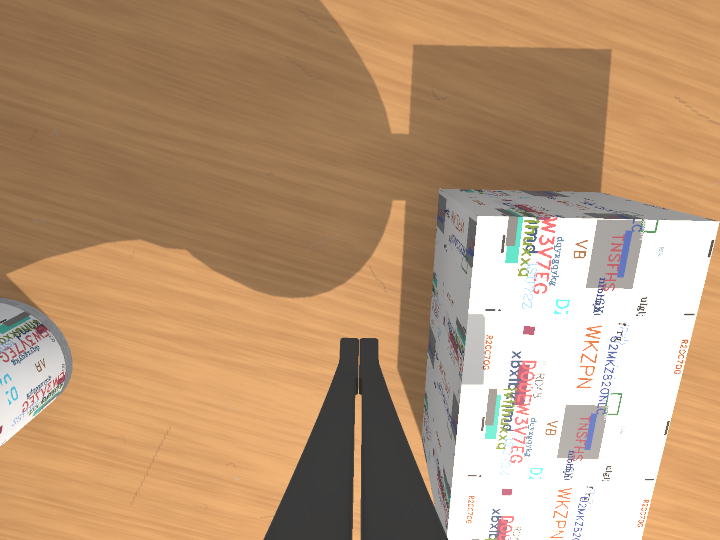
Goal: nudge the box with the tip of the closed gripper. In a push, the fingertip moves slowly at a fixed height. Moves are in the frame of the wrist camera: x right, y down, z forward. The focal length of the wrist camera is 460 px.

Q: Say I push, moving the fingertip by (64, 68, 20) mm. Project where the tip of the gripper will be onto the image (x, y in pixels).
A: (539, 527)

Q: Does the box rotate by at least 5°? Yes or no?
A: Yes
